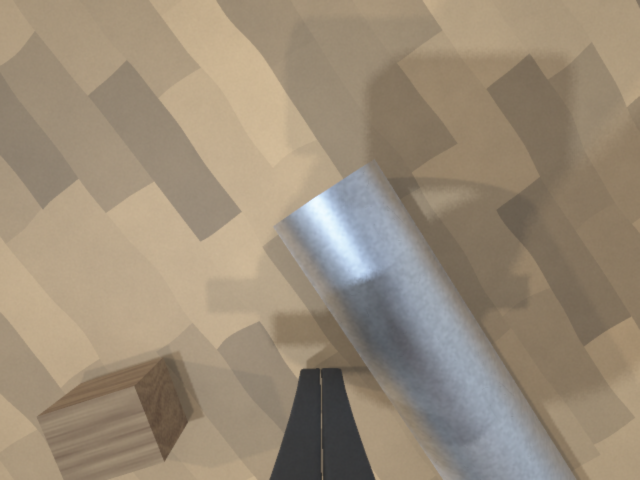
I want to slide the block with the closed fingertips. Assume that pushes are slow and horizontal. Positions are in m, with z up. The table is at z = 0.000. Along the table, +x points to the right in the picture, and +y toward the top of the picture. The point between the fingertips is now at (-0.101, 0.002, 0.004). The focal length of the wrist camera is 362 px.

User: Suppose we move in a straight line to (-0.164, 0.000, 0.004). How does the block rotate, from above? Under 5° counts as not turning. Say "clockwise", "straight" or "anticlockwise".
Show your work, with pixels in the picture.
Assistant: The push goes from (320, 373) to (142, 381).
In the picture, it goes mostly left.
The center of mass is at (119, 419). Projected to the push's height, it's at (128, 409).
The push's line passes above the center of mass.
Pushing left, above the center of mass, turns it counterclockwise.
Answer: anticlockwise
